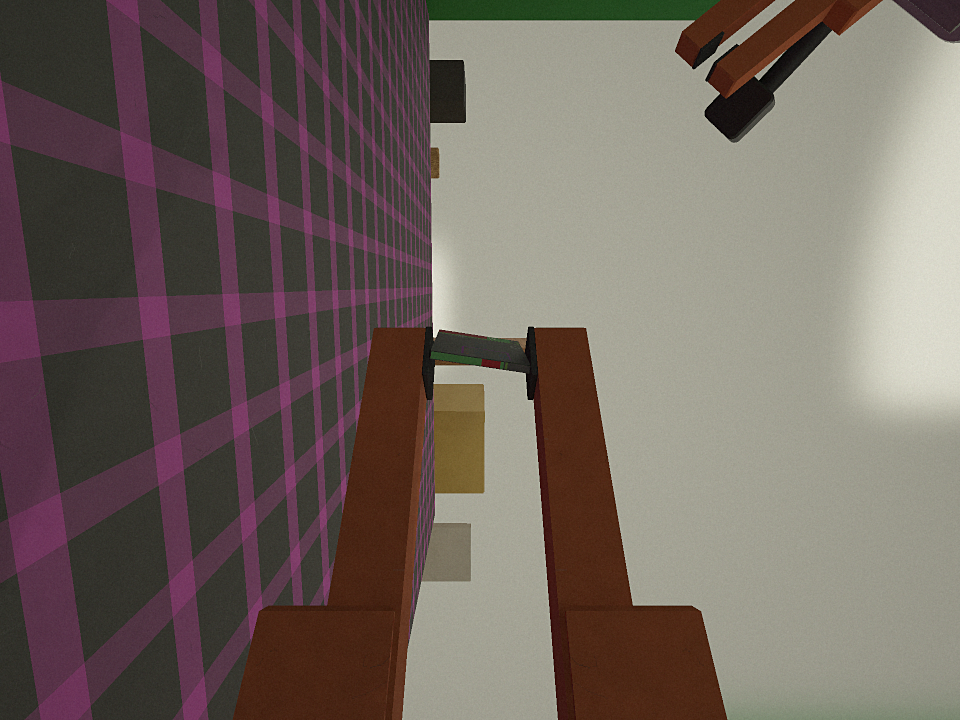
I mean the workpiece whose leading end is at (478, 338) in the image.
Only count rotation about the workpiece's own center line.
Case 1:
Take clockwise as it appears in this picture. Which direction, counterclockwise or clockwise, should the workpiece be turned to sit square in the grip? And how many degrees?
9° counterclockwise
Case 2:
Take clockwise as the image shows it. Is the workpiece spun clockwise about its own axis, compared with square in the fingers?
Yes
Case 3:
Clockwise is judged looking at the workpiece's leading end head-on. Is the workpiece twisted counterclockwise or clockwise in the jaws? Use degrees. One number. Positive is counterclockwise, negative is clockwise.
9
